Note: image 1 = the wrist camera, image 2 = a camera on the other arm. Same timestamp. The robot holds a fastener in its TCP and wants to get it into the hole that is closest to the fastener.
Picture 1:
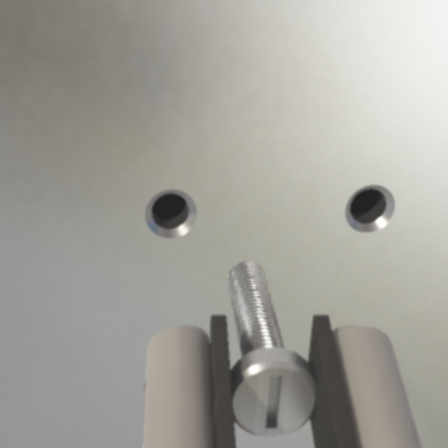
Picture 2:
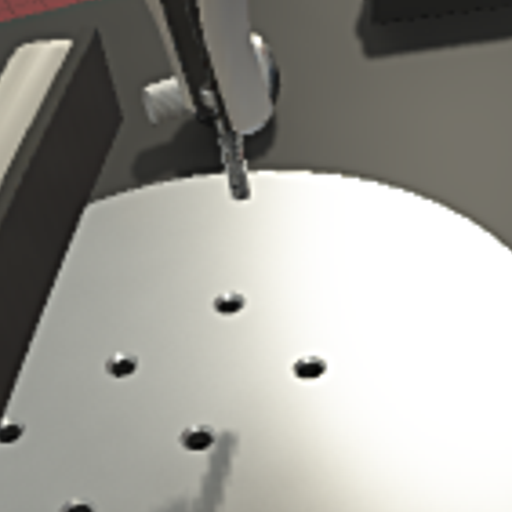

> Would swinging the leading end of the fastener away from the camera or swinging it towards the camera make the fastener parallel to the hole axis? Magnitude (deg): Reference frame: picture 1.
Towards, 3 degrees
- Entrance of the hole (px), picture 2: (229, 303)
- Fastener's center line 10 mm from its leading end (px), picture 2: (232, 150)

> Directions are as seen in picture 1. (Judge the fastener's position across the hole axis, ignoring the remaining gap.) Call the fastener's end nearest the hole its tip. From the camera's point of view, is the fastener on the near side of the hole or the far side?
The near side.

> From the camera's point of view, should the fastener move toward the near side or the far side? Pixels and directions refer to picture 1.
Toward the far side.
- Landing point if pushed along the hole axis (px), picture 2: (258, 304)
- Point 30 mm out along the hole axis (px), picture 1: (206, 330)

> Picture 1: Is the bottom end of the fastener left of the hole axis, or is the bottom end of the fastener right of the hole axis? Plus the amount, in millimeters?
Right, 5.7 mm

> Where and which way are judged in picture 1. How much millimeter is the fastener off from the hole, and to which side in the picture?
5.7 mm to the right
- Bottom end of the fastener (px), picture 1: (246, 277)
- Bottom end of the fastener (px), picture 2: (241, 196)
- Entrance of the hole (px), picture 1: (171, 214)
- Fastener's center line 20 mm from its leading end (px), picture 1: (268, 379)
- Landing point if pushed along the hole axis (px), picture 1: (207, 181)
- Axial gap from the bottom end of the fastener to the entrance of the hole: 26.7 mm
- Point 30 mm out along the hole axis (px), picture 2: (207, 181)
